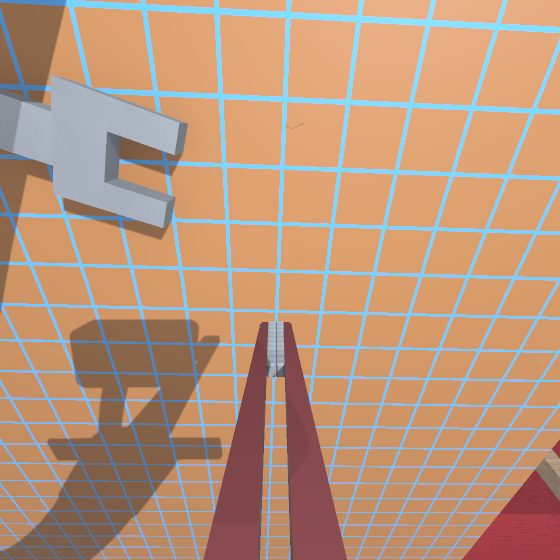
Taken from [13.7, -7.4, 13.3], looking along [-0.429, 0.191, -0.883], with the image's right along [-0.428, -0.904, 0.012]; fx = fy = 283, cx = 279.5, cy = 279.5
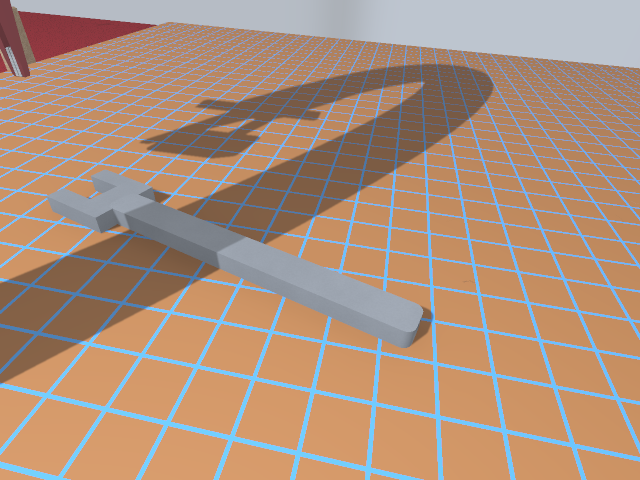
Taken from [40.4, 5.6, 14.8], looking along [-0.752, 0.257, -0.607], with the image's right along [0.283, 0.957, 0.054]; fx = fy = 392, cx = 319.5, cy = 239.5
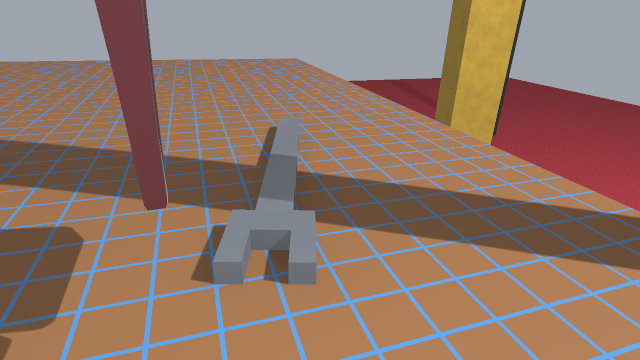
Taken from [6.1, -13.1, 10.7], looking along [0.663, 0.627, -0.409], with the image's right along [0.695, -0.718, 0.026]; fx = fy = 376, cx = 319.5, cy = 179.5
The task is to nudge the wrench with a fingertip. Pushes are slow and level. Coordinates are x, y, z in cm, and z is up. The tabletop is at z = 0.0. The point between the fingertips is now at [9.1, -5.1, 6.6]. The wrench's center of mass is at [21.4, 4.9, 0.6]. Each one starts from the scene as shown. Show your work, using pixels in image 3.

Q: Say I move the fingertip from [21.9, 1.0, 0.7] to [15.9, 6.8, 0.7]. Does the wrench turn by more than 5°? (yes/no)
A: Center of mass: [281, 173]
Path: [330, 188] to [194, 186]
Looking along the push, its line passes 2.5 cm left of the center of mass.
Pushing on the left turns it clockwise.
Answer: yes

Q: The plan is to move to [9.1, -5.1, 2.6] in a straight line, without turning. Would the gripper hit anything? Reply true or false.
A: Path of the gripper's tip: [157, 201] to [179, 333]
Height above the table: 6.6 cm to 2.6 cm
Nothing is in the way.
Answer: false
